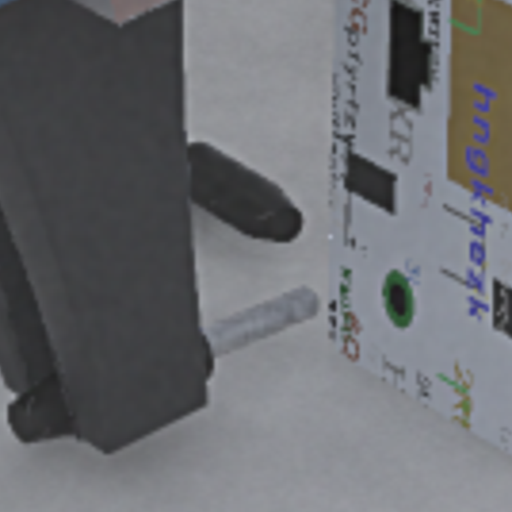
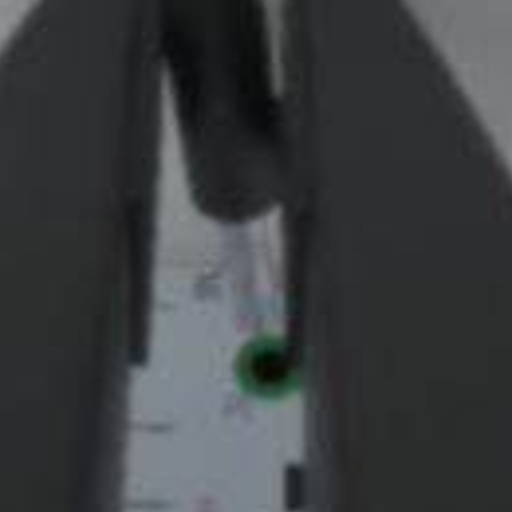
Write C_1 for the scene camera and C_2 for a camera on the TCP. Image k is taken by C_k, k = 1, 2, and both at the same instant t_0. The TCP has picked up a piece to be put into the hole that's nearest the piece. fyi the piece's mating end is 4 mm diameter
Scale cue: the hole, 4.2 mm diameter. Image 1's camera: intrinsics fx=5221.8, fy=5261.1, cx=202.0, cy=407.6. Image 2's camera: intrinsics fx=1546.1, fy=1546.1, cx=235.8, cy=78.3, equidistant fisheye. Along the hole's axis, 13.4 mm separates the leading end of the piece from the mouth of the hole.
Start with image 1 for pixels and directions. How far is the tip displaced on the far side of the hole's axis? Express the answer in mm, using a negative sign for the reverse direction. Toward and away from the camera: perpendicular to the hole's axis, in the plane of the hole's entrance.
-2.5
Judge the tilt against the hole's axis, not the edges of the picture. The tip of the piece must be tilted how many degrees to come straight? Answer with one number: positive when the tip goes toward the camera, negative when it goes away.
+3.1°
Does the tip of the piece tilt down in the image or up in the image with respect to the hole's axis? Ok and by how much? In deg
Up, 10.3 deg
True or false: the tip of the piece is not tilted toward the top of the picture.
False
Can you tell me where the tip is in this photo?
(311,299)
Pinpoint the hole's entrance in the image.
(398,299)
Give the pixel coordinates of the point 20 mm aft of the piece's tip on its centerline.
(179,355)
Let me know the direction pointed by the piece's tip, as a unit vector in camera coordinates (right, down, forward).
[0.79, -0.34, 0.51]
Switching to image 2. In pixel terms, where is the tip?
(257,323)
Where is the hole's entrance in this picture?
(269,367)
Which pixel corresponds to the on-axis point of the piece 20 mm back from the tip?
(235,170)
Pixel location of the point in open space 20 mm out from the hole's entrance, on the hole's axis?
(278,259)
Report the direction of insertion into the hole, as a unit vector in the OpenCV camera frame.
[-0.02, 0.62, 0.78]
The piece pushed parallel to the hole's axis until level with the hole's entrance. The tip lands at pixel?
(253,392)
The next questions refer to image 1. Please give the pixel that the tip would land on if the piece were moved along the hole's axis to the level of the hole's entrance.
(406,282)
